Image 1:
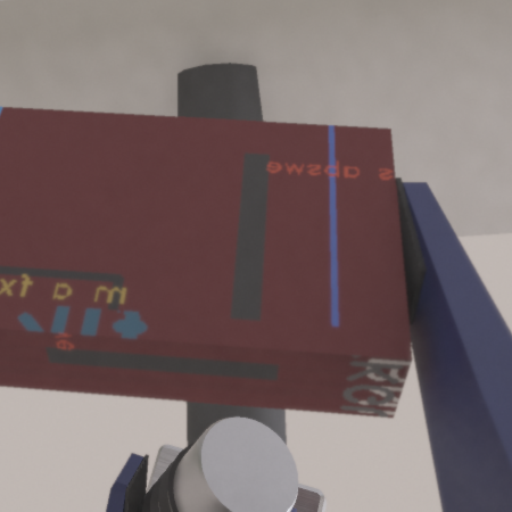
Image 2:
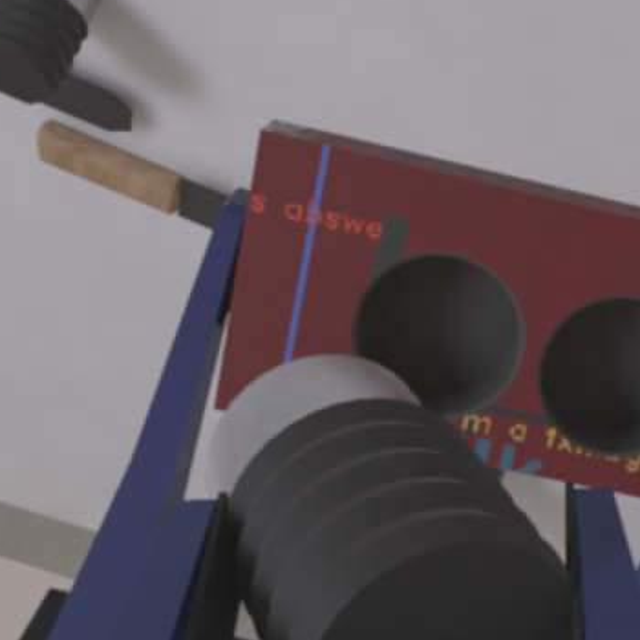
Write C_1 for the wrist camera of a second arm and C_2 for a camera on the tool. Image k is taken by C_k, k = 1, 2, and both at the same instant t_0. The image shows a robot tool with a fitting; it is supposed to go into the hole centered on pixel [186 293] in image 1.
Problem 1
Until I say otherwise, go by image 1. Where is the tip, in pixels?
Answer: (250, 466)
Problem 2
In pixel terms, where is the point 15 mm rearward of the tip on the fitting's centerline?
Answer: (222, 495)
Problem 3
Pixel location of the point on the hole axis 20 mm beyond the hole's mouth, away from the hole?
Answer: (189, 358)
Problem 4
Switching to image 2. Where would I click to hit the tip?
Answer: (316, 453)
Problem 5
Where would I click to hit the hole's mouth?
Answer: (438, 337)
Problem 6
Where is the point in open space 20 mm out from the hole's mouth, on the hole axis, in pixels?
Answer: (435, 373)
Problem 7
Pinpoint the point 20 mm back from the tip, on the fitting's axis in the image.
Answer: (373, 546)
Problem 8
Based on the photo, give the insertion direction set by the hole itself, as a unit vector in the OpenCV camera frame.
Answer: [-0.06, -0.34, 0.94]
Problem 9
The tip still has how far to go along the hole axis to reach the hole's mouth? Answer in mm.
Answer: 64.6 mm
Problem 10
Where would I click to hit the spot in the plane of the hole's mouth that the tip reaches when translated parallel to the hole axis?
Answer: (361, 315)
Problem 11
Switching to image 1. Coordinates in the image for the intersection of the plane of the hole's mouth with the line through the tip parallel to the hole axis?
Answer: (262, 294)
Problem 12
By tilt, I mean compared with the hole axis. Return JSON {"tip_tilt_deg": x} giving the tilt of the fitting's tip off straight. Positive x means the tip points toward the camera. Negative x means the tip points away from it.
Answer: {"tip_tilt_deg": -4}
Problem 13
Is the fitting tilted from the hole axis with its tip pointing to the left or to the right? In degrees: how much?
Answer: right, 24°
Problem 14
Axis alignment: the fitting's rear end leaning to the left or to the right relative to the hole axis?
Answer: left
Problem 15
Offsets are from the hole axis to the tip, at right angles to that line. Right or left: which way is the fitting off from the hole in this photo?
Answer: It's off to the right.
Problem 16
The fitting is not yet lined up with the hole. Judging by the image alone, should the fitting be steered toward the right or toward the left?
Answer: Toward the left
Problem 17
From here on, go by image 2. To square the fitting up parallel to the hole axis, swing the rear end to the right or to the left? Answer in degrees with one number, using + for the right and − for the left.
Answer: -22
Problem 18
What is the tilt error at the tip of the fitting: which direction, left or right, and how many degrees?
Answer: Left, 22°
